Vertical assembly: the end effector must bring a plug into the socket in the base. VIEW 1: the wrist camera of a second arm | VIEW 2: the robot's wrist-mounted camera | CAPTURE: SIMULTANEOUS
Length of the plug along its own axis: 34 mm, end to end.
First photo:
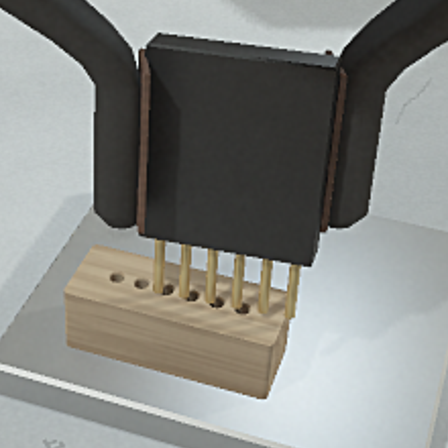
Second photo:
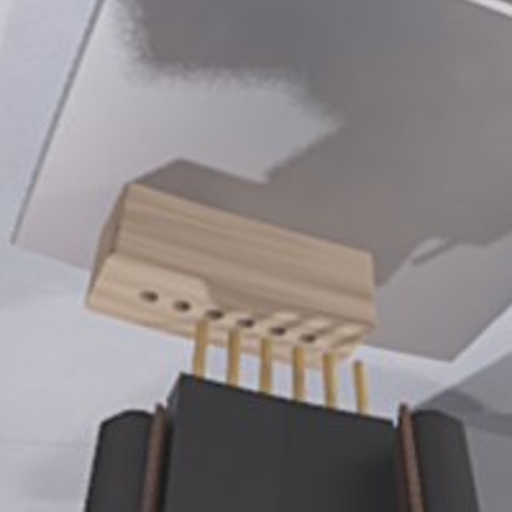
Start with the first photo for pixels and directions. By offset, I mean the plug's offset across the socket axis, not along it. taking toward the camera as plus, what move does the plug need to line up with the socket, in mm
-2.6 mm
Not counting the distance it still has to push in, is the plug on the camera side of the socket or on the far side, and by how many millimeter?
On the camera side, 2.6 mm.
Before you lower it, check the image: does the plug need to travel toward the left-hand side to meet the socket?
Yes
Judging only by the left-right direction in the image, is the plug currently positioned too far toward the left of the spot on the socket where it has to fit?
No
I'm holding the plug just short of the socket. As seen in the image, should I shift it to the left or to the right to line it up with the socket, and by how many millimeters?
To the left, 5.8 mm
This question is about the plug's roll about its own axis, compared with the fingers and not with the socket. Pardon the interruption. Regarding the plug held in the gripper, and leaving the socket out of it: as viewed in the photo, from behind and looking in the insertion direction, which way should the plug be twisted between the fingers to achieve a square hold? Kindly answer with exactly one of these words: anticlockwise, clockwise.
anticlockwise
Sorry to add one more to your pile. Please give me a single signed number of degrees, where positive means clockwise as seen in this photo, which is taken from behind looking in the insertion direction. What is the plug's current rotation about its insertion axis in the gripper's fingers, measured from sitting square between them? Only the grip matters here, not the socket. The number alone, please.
21
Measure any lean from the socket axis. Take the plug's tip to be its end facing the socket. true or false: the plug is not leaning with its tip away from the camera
true
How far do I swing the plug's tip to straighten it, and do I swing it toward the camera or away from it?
9°, away from the camera
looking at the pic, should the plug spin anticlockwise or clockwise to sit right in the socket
clockwise
